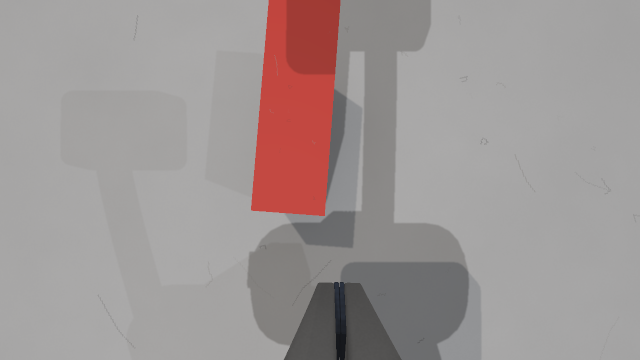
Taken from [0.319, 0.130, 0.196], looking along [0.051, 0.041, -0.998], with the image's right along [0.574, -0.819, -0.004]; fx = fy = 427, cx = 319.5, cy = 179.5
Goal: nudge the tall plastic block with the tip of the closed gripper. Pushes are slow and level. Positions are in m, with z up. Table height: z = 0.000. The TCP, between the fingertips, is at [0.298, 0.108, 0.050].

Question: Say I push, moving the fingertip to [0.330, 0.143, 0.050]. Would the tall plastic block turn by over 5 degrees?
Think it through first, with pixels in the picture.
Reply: The push goes from [338, 296] to [309, 159].
In the picture, it goes mostly up.
The center of mass is at [303, 131]. Projected to the push's height, it's at [302, 127].
The push's line passes through the center of mass.
Pushing up, through the center of mass, slides it with almost no turn.
Answer: No.

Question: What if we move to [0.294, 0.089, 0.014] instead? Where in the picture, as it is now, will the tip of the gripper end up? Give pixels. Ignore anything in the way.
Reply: [368, 313]

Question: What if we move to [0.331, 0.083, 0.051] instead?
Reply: [456, 258]

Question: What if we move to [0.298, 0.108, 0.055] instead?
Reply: [339, 300]
